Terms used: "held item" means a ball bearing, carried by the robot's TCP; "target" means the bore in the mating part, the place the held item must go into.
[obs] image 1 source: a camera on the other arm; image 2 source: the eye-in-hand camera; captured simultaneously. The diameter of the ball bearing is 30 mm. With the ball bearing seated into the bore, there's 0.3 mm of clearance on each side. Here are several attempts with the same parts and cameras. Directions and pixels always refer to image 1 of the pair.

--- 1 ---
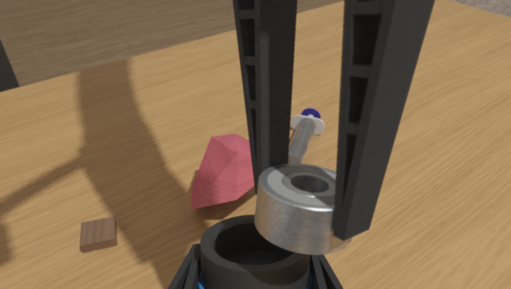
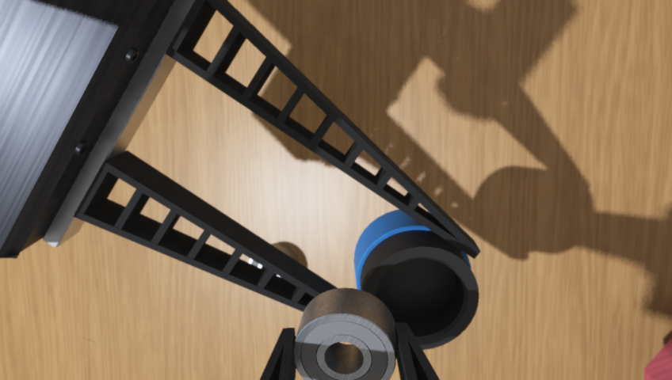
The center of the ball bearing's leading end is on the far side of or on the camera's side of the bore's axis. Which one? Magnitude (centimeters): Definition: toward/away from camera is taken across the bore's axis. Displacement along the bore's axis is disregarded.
Camera's side, 2.03 cm

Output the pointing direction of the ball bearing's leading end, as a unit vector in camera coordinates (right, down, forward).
[-0.10, 0.93, 0.35]

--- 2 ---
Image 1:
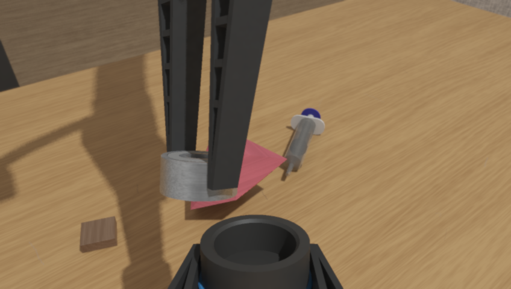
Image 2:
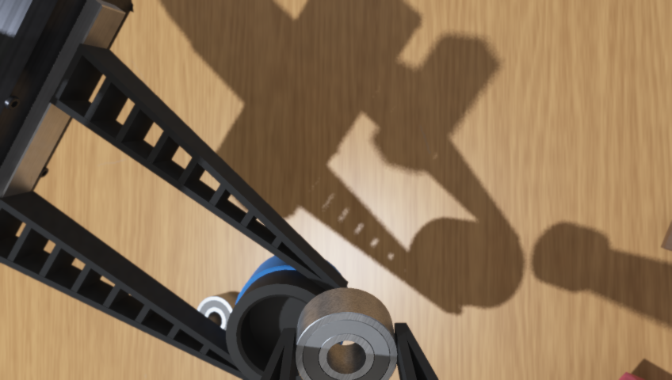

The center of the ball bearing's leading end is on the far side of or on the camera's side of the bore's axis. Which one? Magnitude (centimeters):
Far side, 1.47 cm

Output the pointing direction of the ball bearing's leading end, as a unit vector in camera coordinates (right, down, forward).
[-0.06, 0.99, 0.12]

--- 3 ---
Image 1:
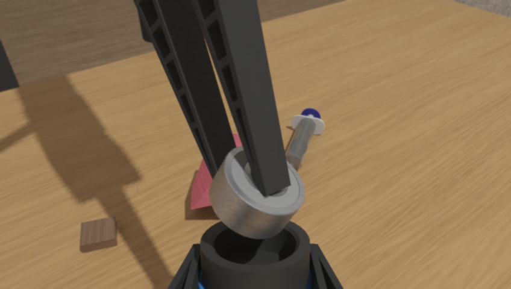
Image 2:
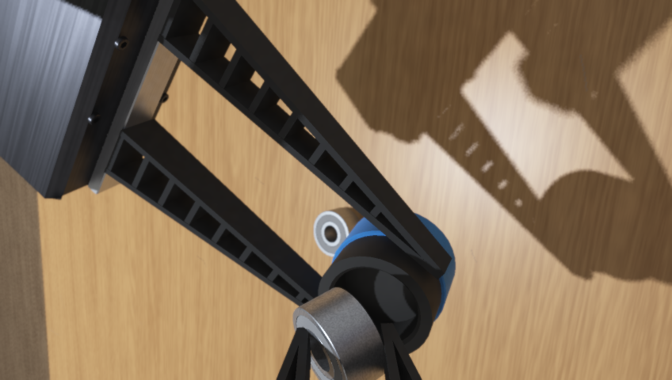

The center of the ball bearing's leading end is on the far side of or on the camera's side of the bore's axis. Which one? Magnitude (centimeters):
Camera's side, 0.17 cm

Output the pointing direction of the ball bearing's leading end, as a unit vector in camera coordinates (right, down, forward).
[-0.42, 0.69, 0.59]
